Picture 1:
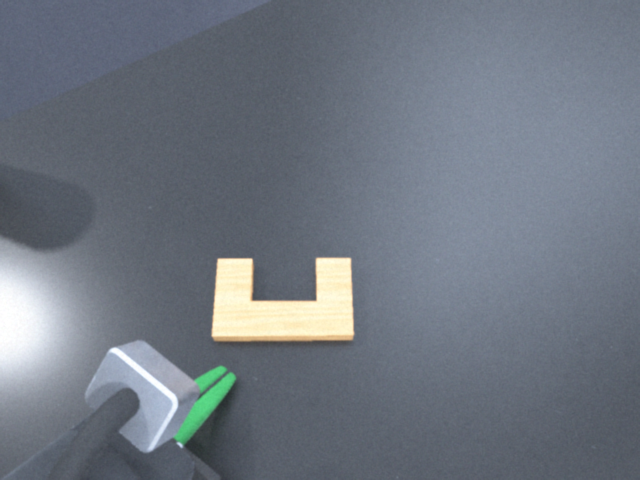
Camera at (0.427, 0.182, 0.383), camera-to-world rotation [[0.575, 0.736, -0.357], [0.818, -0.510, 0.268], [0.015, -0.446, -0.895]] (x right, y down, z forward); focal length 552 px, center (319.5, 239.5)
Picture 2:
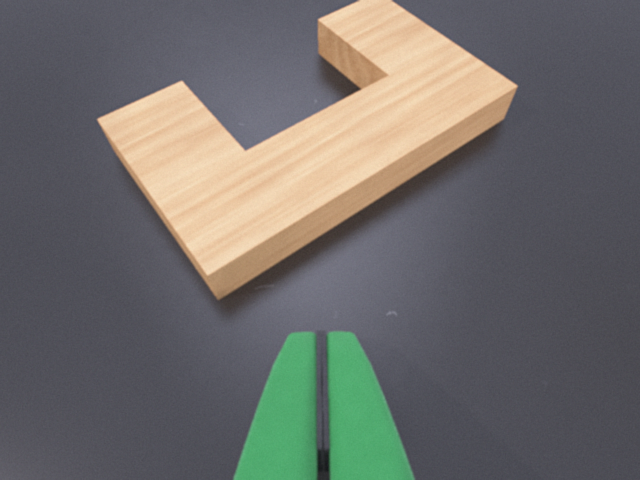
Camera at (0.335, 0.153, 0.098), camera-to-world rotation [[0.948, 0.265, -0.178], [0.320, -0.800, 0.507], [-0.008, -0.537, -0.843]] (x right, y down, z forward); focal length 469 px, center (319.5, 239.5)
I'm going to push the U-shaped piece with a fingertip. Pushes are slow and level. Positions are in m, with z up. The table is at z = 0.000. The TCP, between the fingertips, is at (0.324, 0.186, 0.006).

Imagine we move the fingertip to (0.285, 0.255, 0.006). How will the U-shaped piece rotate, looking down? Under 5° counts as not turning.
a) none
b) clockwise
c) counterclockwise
b
